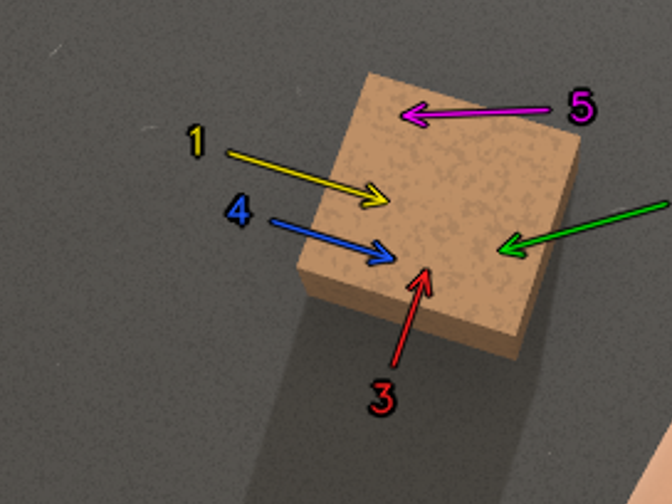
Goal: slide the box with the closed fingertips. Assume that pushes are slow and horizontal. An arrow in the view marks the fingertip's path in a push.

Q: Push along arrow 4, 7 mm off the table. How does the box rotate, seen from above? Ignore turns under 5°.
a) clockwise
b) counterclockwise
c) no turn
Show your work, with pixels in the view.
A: The push goes from (272, 221) to (391, 258).
In the view, it goes mostly right.
The center of mass is at (442, 216). Projected to the push's height, it's at (443, 226).
The push's line passes below the center of mass.
Pushing right, below the center of mass, turns it counterclockwise.
Answer: b
